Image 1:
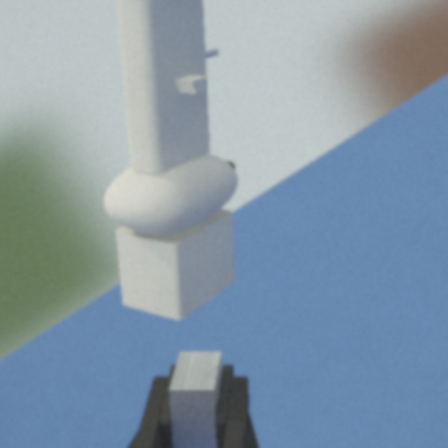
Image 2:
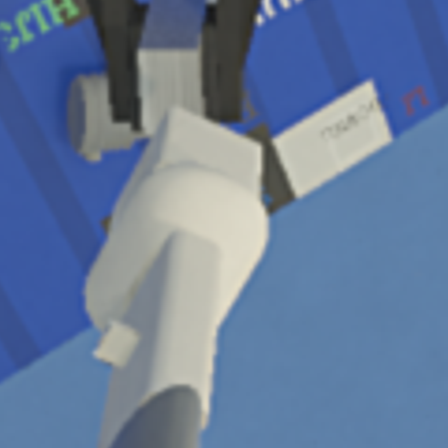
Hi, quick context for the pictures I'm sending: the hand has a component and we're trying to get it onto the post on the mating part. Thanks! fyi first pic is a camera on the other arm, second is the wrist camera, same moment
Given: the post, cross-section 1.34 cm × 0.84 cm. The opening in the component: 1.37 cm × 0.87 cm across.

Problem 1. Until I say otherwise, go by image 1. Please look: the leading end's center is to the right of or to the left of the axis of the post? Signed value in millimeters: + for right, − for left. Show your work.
Leading end at [180, 292], post at [196, 370]
Gap along the axis ≈ 13.7 mm
Pushed straight on, it lands at [184, 352]
Its miss has a component of 11.3 px left
Scale that way ≈ 5.03 px/mm
Offset = 11.3 / 5.03 = 2.2 mm
Answer: -2.2
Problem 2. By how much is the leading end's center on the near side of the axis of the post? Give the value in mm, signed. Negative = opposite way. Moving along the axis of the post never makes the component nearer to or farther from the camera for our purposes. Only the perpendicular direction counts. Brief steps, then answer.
Image 1: leading end at [180, 292], post at [196, 370]
Image 2: leading end at [187, 178], post at [170, 93]
Let g be the gap along the axis, d the offset away from image 1's camera, and s the offset to the right in image 1
s ≈ -2.2 mm
In image 1 it looks 15.2 mm out along the axis: 0.84 g + 0.54 d = 15.2
In image 2 it looks 11.1 mm out along the axis: 0.45 g + 0.83 d + 0.34 s = 11.1
Solving: g = 13.7 mm, d = 6.9 mm
Answer: -6.9
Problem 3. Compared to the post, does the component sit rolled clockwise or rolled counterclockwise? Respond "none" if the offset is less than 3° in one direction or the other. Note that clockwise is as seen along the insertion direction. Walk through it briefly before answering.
Across its leading end, its midline runs from [152, 285] to [210, 300]
Matched to the post, that would run from [145, 293] to [216, 292]
So it's rolled about 28° clockwise
Answer: clockwise
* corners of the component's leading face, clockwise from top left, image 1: [120, 305], [180, 267], [236, 281], [180, 322]
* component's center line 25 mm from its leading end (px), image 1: [173, 173]
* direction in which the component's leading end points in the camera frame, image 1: [0.01, 0.95, 0.32]
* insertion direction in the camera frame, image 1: [0.00, 0.95, 0.32]
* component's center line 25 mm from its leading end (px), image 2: [173, 277]
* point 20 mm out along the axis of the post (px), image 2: [156, 160]
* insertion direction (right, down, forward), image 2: [0.00, -0.47, 0.88]
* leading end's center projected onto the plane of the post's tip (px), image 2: [194, 132]
